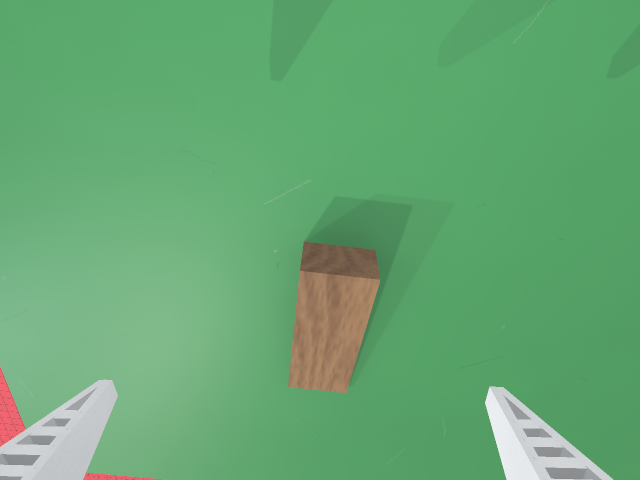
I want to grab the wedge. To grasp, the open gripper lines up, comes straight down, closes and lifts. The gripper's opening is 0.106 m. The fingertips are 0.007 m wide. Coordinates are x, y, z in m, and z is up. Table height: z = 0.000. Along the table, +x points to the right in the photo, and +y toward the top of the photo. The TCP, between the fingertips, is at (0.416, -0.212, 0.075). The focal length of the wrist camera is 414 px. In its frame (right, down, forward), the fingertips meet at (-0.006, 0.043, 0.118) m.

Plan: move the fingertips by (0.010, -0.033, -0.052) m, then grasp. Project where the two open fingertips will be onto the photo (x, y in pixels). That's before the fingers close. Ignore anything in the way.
(211, 344) and (456, 347)

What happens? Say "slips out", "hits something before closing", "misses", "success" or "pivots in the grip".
misses

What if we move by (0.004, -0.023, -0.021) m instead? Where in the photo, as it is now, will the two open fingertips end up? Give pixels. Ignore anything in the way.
(168, 384) and (465, 389)

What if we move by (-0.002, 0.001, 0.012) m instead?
(86, 422) and (495, 430)

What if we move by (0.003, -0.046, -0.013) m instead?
(169, 444) and (458, 451)

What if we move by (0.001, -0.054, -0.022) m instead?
(176, 437) and (444, 443)

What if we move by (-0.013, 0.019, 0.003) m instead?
(43, 345) and (456, 352)

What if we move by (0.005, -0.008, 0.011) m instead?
(120, 442) and (513, 451)
